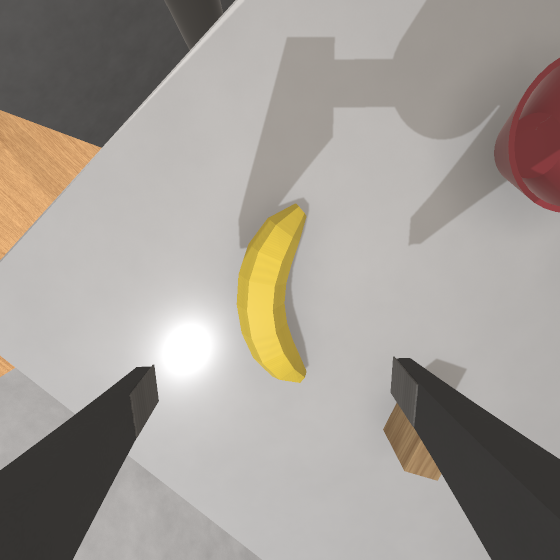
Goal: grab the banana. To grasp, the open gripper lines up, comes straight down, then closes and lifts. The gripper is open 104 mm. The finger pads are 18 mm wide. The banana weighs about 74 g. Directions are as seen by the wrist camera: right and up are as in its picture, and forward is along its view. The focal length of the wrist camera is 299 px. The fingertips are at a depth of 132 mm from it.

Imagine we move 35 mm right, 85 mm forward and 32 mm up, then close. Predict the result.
A finger hits the banana on the way in.

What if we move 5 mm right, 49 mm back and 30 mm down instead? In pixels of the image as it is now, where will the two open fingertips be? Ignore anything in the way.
(101, 551) and (473, 533)

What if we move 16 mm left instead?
(120, 382) and (355, 374)

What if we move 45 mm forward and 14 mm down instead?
(188, 381) and (363, 375)
